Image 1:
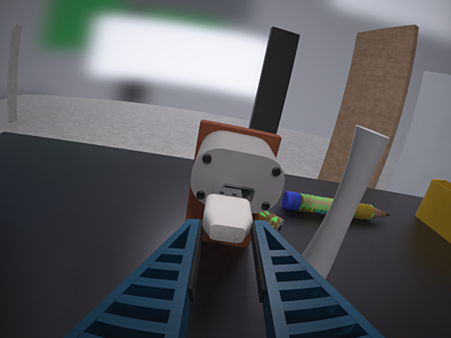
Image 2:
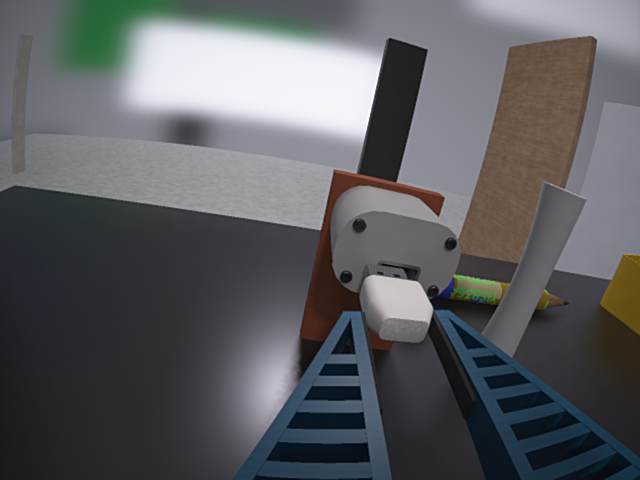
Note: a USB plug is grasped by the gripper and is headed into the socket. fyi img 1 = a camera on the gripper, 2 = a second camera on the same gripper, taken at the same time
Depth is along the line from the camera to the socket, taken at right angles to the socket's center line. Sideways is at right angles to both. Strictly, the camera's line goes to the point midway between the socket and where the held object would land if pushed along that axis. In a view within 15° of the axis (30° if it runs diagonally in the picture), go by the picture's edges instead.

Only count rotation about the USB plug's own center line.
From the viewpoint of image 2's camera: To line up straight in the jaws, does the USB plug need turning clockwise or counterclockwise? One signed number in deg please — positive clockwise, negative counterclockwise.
-9
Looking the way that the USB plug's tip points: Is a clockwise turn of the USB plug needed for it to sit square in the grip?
No
